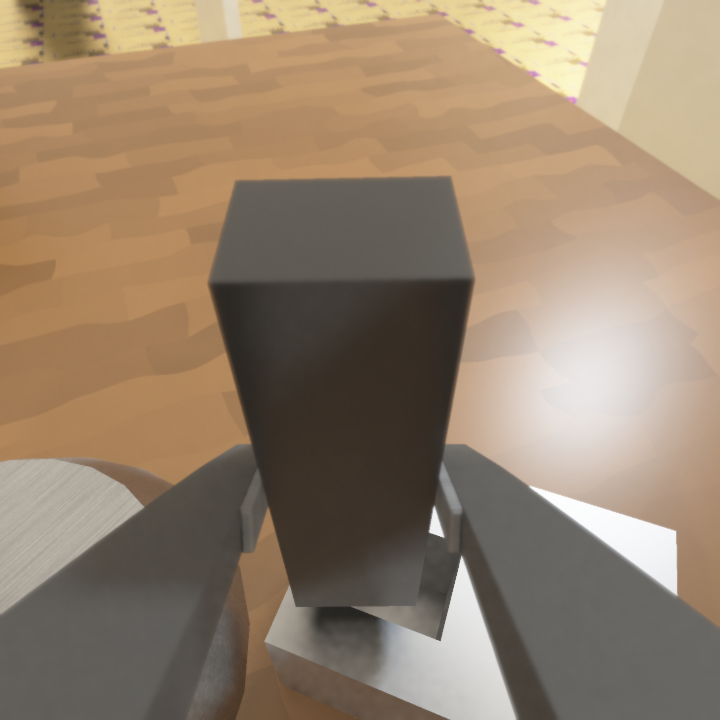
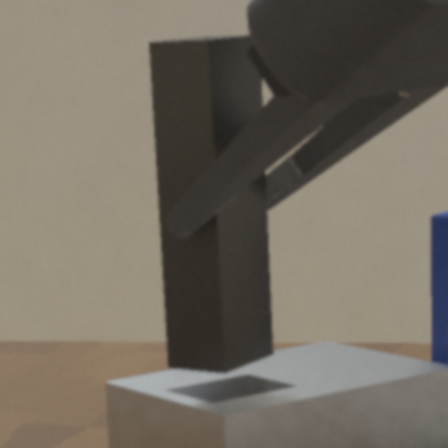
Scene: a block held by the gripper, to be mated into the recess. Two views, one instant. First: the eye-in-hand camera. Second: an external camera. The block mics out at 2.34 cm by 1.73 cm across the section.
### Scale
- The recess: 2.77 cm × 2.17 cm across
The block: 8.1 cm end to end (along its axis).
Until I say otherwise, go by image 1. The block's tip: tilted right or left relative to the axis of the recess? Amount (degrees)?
1° right
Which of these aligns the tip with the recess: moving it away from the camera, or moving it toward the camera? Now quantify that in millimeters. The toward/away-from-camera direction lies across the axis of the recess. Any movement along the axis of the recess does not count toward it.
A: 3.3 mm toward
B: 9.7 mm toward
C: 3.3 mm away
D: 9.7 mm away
C
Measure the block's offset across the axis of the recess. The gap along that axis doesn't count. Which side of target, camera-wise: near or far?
Near.
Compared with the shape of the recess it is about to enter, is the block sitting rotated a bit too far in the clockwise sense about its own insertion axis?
No
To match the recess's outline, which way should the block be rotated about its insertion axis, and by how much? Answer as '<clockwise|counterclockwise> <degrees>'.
clockwise 21
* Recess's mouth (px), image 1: [391, 567]
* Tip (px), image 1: [355, 562]
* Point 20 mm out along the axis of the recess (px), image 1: [396, 526]
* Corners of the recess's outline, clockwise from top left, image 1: [349, 505], [464, 544], [440, 641], [313, 592]
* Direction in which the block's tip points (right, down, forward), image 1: [0.02, 0.68, 0.74]
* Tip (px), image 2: [221, 361]
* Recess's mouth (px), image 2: [230, 388]
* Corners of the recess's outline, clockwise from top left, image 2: [164, 390], [247, 374], [298, 386], [212, 403]
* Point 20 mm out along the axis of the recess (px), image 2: [228, 313]
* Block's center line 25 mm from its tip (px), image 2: [216, 265]
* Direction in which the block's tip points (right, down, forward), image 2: [0.06, 0.97, 0.25]
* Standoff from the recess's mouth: 8.9 mm
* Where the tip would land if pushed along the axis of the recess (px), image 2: [222, 395]
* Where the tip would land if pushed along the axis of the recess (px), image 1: [355, 579]
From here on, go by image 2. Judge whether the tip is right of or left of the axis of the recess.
Left
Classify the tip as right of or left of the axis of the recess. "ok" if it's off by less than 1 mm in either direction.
Left
